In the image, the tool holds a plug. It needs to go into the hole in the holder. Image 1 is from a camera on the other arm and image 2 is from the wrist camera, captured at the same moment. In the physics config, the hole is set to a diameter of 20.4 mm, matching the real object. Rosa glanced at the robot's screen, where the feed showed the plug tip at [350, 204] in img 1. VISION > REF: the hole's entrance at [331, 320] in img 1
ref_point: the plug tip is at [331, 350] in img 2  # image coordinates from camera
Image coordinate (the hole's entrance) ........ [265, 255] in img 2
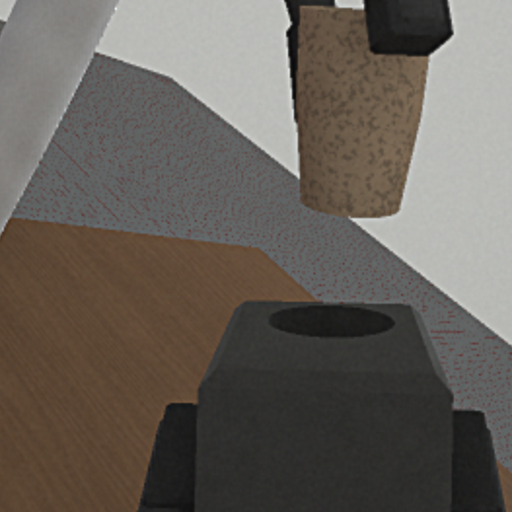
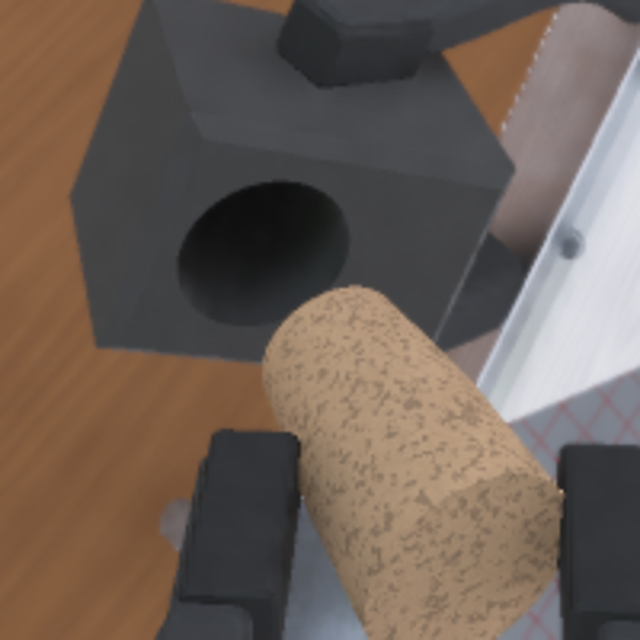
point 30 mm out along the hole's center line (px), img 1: [335, 131]
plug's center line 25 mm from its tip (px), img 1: [364, 46]
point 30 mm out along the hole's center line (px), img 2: [332, 447]
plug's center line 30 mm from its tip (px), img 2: [469, 569]
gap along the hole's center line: 19 mm
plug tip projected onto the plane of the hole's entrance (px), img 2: [289, 239]
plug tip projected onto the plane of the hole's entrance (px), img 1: [347, 324]

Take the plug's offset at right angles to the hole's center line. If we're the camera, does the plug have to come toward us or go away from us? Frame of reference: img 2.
away from us

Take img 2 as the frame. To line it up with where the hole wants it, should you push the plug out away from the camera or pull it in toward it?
Push out

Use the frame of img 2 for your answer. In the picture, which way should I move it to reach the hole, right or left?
left

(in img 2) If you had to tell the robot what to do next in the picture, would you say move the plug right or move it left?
I'd say move it left.

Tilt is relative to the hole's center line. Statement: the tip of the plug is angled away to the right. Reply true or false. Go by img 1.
false

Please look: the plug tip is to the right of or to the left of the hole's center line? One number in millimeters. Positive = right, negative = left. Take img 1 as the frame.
3

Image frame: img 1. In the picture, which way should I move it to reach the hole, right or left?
left
